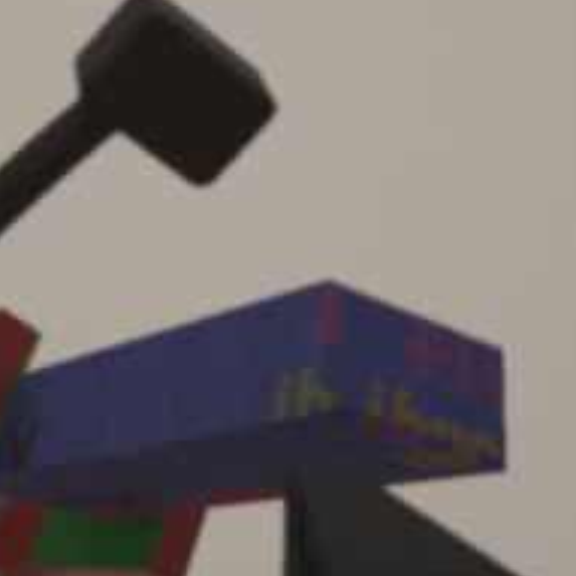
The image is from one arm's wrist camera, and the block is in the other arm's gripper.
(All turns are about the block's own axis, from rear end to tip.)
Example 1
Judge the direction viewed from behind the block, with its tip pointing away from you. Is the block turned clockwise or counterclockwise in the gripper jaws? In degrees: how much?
14° clockwise
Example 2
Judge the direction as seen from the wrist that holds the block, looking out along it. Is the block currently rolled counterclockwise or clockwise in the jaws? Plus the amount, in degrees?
14° clockwise
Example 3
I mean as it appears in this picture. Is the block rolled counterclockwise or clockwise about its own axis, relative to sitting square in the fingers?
Counterclockwise
